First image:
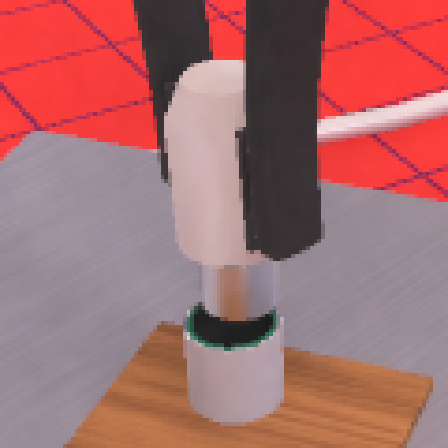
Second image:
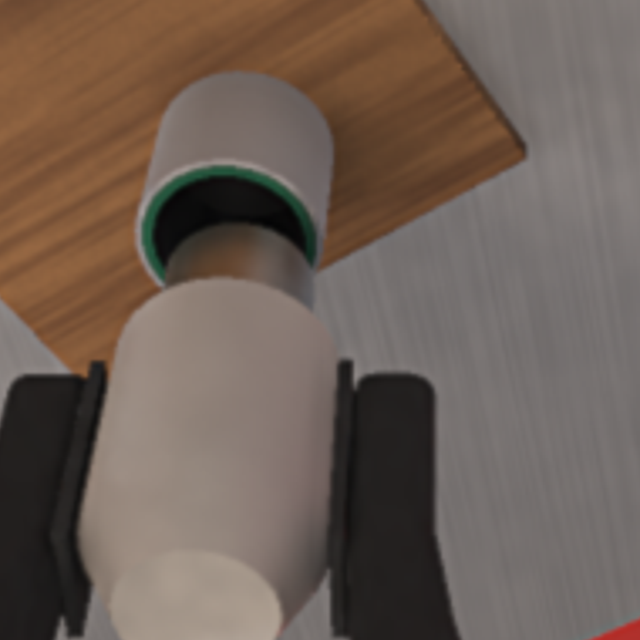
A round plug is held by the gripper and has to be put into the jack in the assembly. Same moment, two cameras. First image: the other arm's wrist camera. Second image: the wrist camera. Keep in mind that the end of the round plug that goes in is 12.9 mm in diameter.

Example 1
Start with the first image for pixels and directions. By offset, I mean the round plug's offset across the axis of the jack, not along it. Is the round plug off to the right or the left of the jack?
It's off to the right.
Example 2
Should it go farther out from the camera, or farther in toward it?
Farther in toward the camera, 2.3 mm.
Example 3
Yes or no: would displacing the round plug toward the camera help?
Yes
